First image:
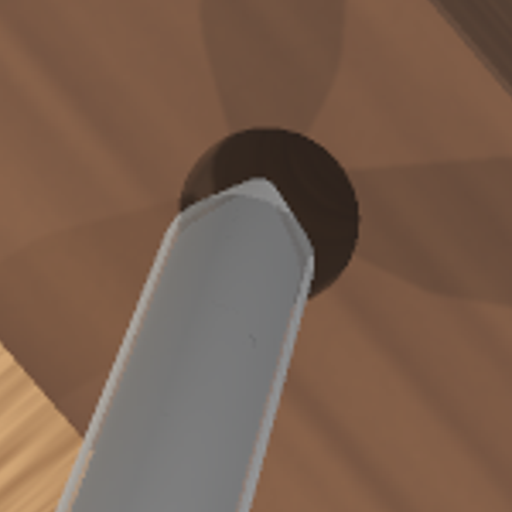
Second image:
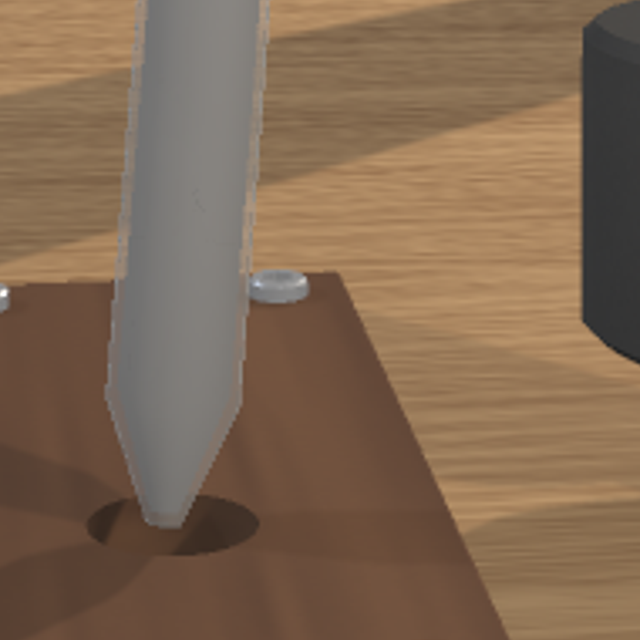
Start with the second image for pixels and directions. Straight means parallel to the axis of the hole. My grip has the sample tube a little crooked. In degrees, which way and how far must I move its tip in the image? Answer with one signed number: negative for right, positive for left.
-6°
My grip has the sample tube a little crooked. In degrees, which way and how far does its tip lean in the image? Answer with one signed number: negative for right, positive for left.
6°
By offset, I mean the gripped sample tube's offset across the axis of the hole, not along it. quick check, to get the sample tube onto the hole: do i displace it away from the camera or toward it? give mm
away from the camera, 1.5 mm
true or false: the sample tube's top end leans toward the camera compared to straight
false
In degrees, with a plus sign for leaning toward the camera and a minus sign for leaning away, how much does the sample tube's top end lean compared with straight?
-17°
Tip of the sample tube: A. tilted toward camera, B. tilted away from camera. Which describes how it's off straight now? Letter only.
A
